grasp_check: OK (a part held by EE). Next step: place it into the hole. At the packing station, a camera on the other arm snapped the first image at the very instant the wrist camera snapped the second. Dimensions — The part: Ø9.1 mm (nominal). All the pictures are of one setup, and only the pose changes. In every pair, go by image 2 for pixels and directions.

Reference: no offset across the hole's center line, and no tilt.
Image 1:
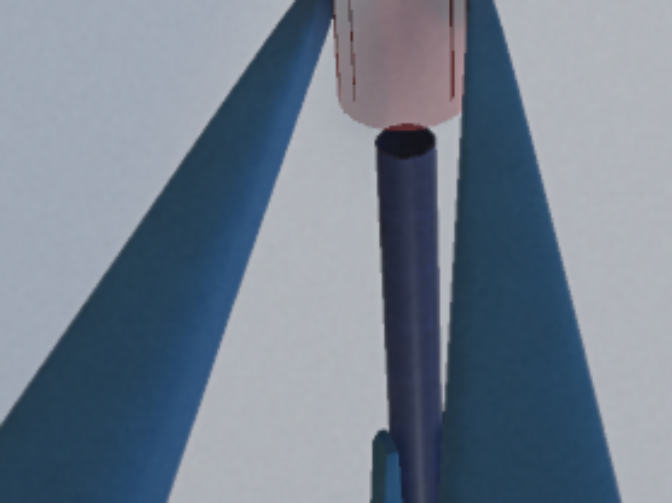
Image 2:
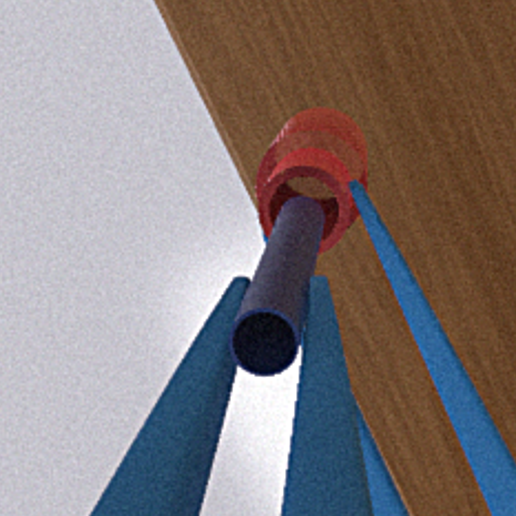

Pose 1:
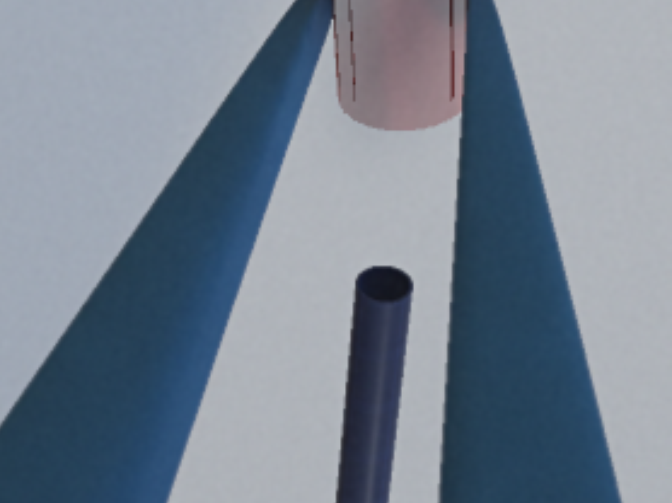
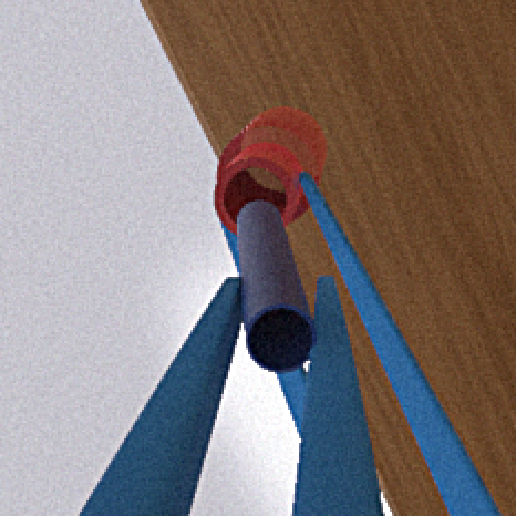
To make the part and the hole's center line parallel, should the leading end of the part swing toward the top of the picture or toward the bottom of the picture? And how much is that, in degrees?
Up, 1°

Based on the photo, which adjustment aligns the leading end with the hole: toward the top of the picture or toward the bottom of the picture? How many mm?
Down, 0.6 mm

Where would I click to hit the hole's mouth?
(255, 198)

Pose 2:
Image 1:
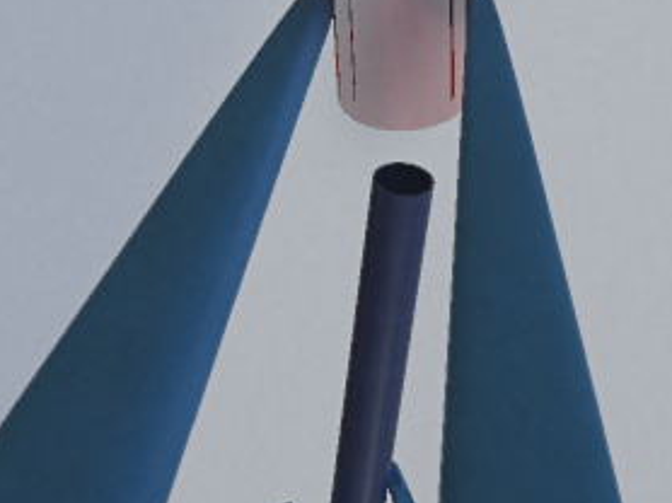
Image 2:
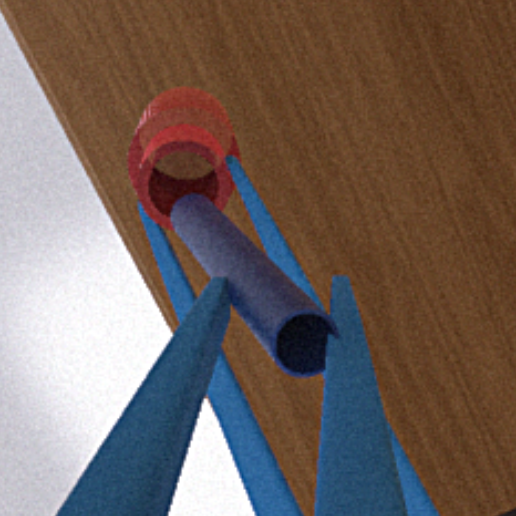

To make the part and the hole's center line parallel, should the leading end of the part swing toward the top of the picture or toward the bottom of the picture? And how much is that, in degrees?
0°

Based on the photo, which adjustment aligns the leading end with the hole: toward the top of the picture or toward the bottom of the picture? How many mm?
Up, 4.3 mm

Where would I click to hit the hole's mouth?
(183, 186)

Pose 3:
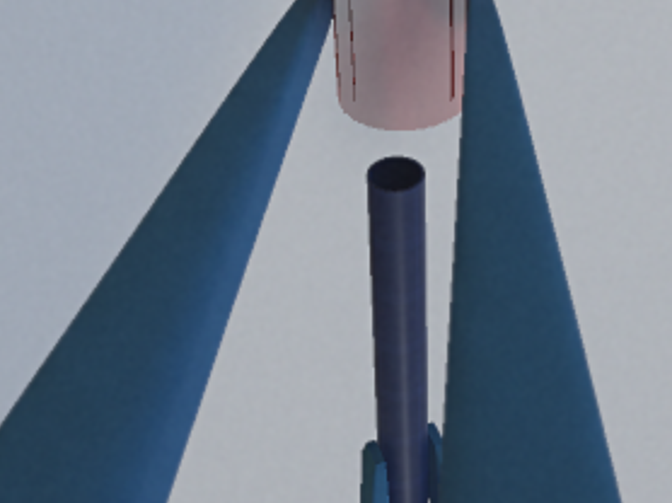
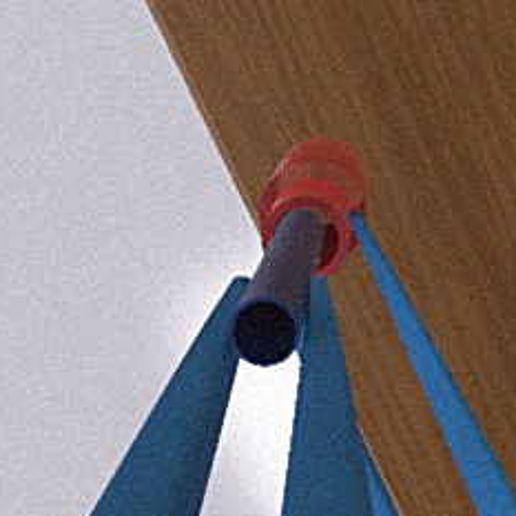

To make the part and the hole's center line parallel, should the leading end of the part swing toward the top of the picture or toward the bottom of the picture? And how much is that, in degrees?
Up, 2°

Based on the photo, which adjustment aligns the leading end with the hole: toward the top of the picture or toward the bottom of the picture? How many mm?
Down, 5.1 mm

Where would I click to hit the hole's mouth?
(305, 240)

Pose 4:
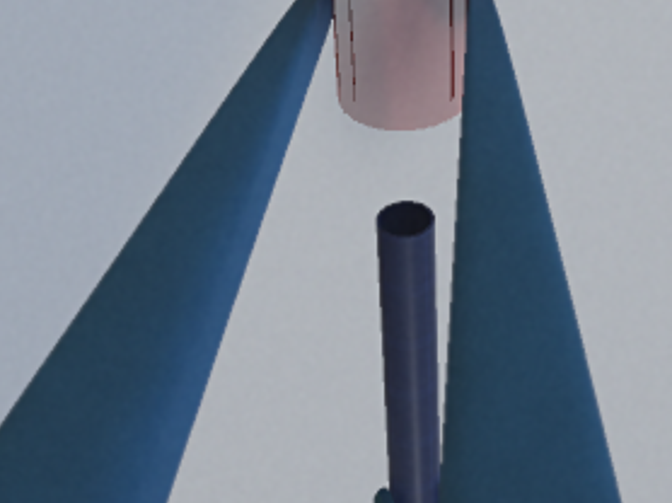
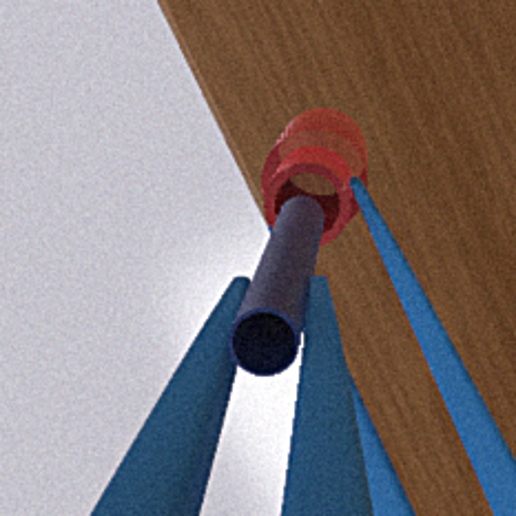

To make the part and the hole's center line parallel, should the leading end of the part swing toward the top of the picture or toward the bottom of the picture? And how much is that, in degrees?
0°

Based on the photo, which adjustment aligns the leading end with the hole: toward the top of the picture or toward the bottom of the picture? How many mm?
Down, 1.4 mm

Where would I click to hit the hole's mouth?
(307, 205)

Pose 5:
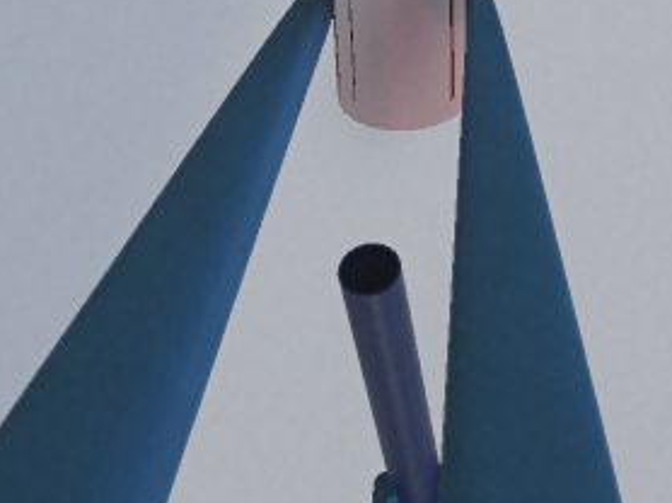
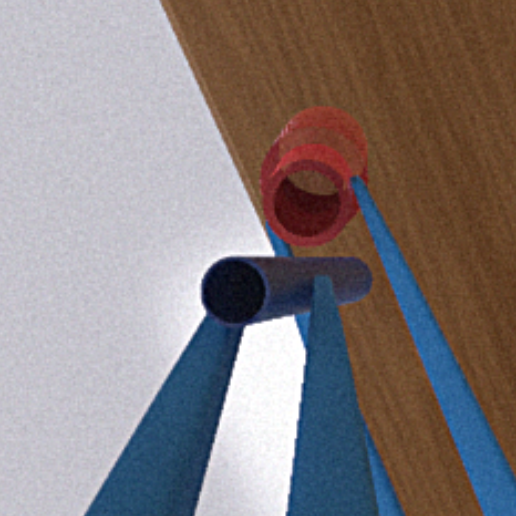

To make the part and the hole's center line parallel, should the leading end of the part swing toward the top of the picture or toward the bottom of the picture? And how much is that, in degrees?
Up, 12°

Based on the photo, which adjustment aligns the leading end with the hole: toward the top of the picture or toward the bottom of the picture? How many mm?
Up, 12.1 mm

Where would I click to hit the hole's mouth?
(306, 203)
